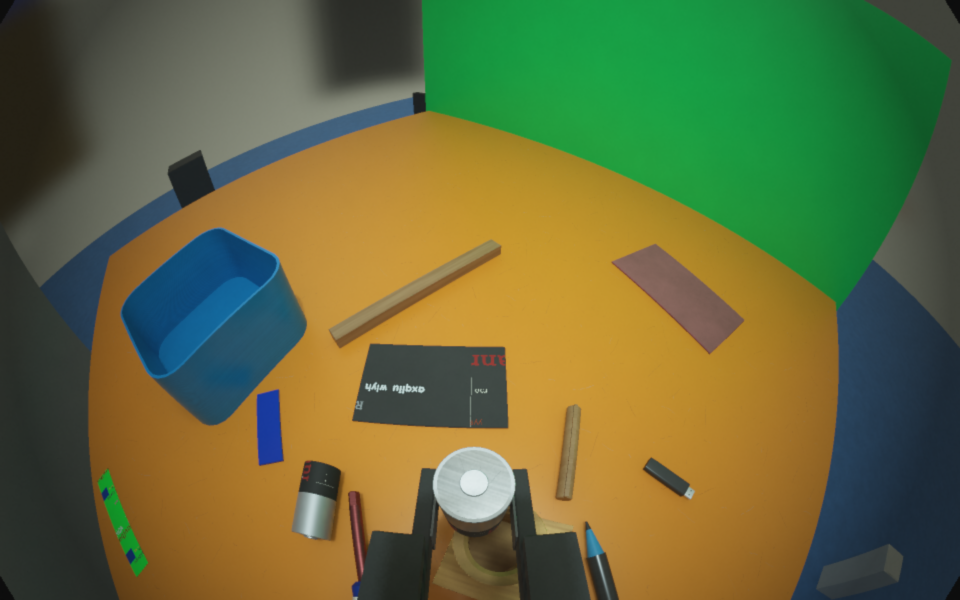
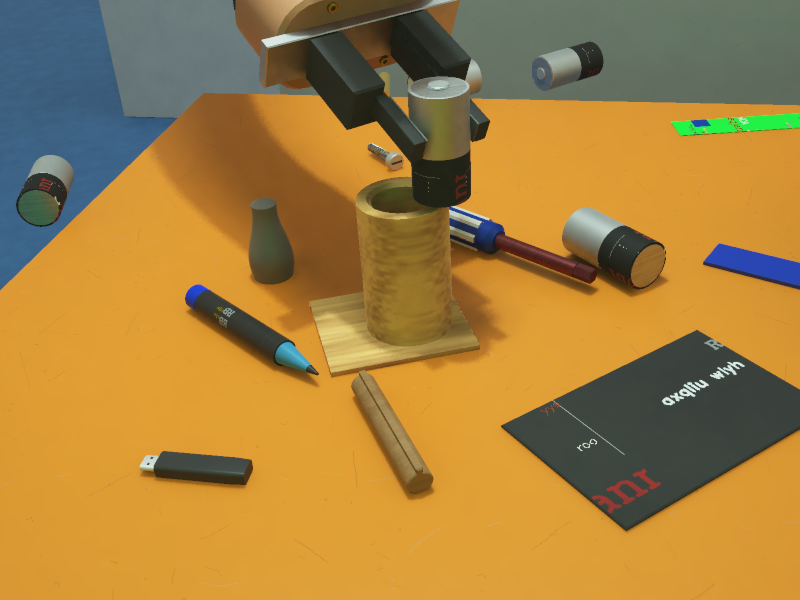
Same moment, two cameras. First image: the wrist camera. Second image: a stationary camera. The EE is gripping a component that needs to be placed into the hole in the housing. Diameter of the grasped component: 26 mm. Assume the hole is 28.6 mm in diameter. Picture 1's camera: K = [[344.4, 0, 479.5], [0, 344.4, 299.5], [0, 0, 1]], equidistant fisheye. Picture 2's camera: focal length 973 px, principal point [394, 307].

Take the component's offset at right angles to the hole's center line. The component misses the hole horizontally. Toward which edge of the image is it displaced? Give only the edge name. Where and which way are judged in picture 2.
right
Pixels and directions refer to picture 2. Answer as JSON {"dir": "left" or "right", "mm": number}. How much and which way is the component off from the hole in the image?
{"dir": "right", "mm": 18.0}
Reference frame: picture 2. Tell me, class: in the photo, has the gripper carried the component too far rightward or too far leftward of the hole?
It has carried it too far rightward.
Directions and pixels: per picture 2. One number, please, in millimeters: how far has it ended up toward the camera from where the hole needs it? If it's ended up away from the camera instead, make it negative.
+6.2 mm
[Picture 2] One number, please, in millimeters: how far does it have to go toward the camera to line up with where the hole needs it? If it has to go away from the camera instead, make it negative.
-6.2 mm
